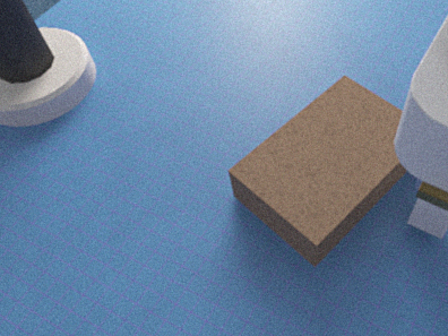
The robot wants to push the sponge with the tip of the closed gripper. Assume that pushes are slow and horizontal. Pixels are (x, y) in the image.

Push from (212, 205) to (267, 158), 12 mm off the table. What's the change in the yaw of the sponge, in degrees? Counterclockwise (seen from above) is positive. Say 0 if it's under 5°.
-19
